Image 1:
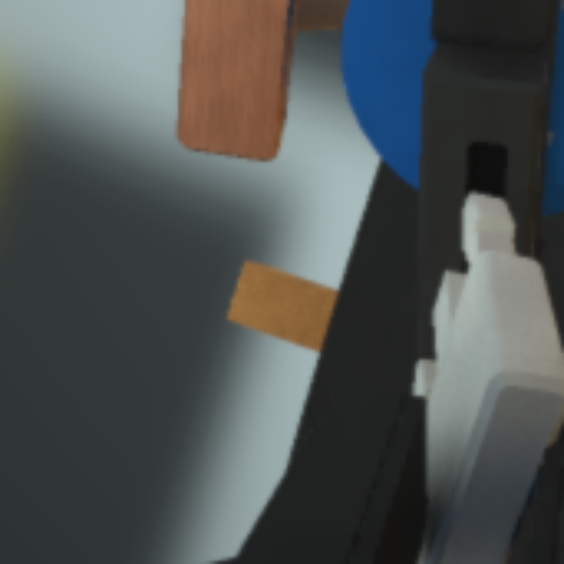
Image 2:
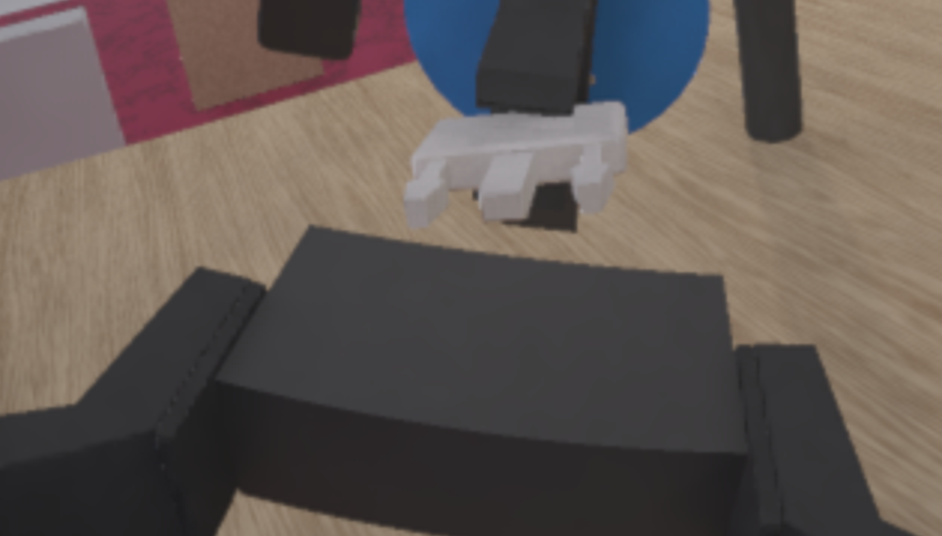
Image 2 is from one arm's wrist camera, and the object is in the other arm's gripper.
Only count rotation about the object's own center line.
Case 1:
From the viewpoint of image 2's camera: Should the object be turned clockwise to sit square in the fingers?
yes
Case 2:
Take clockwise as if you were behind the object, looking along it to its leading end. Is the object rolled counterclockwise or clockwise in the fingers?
clockwise
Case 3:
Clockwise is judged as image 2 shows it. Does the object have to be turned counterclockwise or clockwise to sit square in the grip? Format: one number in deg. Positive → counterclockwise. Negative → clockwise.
-13.1
